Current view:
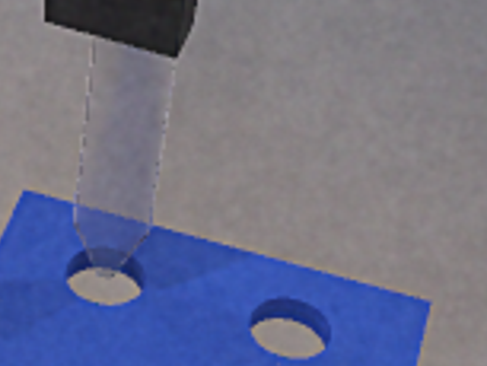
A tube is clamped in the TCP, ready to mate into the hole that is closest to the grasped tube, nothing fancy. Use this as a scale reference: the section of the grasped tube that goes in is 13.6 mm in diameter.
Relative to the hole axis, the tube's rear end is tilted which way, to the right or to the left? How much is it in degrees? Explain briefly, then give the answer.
Bottom at (105, 271)
30 mm back along its center line: (122, 142)
If it were straight, that would be at (123, 144)
The difference has a component of 1.7 px to the left
At about 6.04 px/mm, that's 1.7 / 6.04 = 0.3 mm
Its rear end leans asin(0.3 / 30) = 1° that way, so its bottom points to the right
Answer: Left, 1 deg
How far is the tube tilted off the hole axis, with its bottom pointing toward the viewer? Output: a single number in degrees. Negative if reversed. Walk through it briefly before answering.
Bottom at (105, 271)
30 mm back along its center line: (122, 142)
If it were straight, that would be at (123, 144)
The difference has a component of 1.5 px away from the viewer
At about 3.94 px/mm, that's 1.5 / 3.94 = 0.4 mm
Its rear end leans asin(0.4 / 30) = 1° that way, so its bottom points toward the viewer
Answer: 1
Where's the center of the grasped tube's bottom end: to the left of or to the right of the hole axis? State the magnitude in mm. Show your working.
Bottom at (105, 271), hole at (105, 275)
Gap along the axis ≈ 2.5 mm
Pushed straight in, it lands at (104, 281)
Its miss has a component of 0.8 px to the left
Scale that way ≈ 5.61 px/mm
Offset = 0.8 / 5.61 = 0.1 mm
Answer: Left, 0.1 mm
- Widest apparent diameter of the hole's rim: 81 px
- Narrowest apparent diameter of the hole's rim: 57 px
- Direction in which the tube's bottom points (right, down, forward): [-0.06, 0.73, 0.68]
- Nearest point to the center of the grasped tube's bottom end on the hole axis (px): (107, 265)
